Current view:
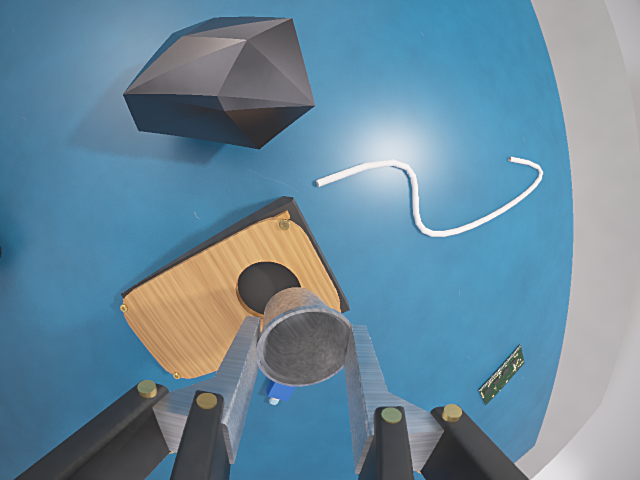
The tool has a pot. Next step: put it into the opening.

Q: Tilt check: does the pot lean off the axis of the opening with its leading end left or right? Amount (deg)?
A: 13.9° left
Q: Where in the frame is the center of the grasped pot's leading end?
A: (293, 313)
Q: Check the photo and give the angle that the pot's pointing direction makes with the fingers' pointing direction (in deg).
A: 15.5
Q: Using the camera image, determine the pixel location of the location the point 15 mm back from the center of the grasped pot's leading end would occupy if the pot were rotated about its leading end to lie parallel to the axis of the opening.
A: (291, 335)
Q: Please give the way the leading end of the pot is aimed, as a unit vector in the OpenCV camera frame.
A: [-0.25, -0.34, 0.91]
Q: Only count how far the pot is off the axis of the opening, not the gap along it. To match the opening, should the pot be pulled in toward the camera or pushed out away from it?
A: Pushed out
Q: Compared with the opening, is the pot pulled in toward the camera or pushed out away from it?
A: Pulled in
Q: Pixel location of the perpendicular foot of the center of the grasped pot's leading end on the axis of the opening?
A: (262, 314)
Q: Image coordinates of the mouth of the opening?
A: (268, 292)
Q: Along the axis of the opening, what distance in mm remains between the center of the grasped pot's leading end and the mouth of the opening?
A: 19.4 mm
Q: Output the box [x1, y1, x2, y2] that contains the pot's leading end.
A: [264, 287, 322, 337]
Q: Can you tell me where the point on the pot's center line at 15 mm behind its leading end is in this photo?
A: (301, 336)
